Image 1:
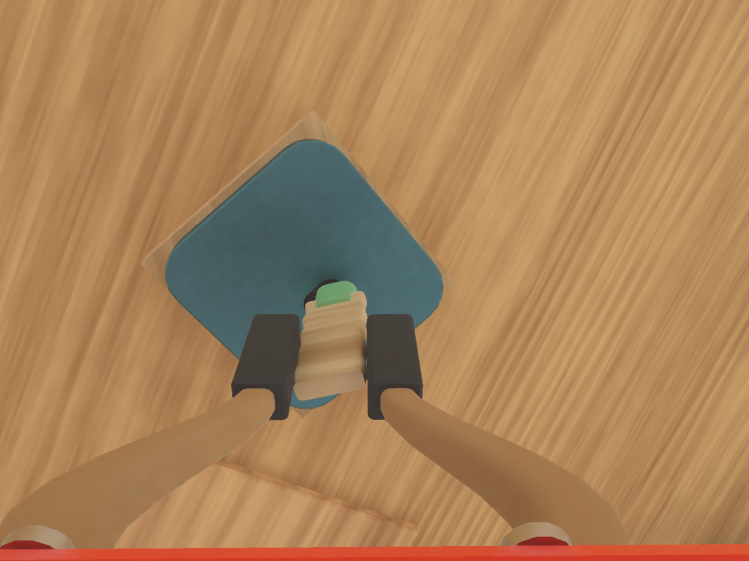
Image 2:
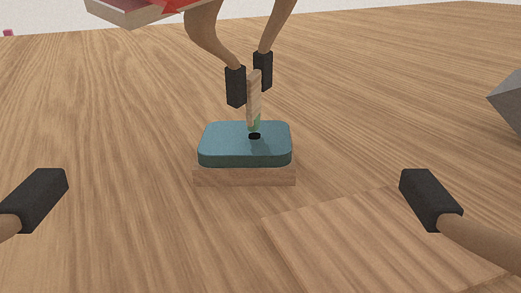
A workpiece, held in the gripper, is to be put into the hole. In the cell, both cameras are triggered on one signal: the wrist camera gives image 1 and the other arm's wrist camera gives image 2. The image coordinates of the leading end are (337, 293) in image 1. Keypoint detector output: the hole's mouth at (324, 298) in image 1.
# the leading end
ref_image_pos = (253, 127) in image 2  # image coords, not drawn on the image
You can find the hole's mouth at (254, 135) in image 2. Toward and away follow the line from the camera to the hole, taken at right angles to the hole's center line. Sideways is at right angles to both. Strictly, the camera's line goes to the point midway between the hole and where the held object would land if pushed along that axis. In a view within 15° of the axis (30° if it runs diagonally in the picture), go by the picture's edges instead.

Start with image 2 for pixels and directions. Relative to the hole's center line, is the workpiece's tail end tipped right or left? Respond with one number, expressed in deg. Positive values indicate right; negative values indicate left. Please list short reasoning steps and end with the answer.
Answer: Leading end at (253, 127)
30 mm back along its center line: (253, 78)
If it were straight, that would be at (252, 72)
The difference has a component of 0.9 px right
At about 2.02 px/mm, that's 0.9 / 2.02 = 0.4 mm
Its tail end leans asin(0.4 / 30) = 1° that way, so its leading end points left
Answer: 1

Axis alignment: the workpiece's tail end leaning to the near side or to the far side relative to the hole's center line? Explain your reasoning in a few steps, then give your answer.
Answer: If it were straight, the workpiece would be seen about 67° from end-on
It's seen about 53° from end-on
Its tail end leans 67 - 53 = 14° to the near side, so its leading end points to the far side
Answer: near side

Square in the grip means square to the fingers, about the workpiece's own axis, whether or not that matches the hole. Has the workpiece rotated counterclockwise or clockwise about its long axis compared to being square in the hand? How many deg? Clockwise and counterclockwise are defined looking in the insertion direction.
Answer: 14° counterclockwise

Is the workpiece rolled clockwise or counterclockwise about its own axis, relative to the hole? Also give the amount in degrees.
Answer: 26° clockwise

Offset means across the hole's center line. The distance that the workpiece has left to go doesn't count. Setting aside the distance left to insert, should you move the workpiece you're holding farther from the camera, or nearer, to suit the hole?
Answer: Nearer

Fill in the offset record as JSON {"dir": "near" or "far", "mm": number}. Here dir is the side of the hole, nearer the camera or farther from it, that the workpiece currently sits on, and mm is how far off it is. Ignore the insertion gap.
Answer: {"dir": "far", "mm": 3.0}
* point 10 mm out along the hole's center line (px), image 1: (330, 313)
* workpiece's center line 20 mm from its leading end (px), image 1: (332, 344)
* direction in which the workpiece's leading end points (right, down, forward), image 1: [-0.02, -0.43, 0.90]
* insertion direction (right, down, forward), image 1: [-0.19, -0.26, 0.95]
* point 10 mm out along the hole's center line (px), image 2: (253, 118)
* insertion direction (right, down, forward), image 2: [0.02, 0.90, 0.44]
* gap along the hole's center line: 3.6 mm
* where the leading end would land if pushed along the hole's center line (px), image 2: (254, 133)
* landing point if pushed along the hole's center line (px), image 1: (334, 288)
